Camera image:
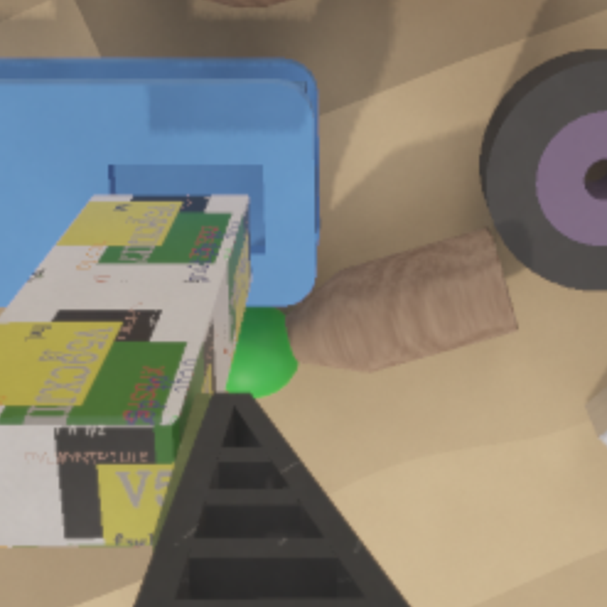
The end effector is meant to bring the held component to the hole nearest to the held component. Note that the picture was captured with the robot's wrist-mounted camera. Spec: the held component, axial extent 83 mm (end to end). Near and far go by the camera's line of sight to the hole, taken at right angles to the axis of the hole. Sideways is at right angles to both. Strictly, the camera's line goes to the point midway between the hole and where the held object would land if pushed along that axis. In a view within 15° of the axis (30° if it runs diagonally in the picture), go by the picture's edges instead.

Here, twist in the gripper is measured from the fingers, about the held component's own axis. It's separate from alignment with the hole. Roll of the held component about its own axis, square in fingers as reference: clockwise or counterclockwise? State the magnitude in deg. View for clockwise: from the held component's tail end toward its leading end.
0°
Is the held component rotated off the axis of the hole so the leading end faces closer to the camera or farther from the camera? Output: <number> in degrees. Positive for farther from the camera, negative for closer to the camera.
0
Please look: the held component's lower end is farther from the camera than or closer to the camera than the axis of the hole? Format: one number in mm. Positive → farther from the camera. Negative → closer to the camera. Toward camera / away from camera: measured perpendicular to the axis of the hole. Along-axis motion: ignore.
0.5
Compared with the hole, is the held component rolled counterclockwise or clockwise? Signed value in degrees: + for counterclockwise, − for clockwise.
0
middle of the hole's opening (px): (187, 210)
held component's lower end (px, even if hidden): (174, 237)
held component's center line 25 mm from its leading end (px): (149, 288)
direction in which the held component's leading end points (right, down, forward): [-0.02, -0.33, 0.94]
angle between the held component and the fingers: 0°
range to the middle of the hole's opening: 21.7 cm
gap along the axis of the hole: 14.7 mm
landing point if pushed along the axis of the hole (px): (186, 212)
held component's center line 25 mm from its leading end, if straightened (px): (149, 288)
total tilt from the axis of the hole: 0°
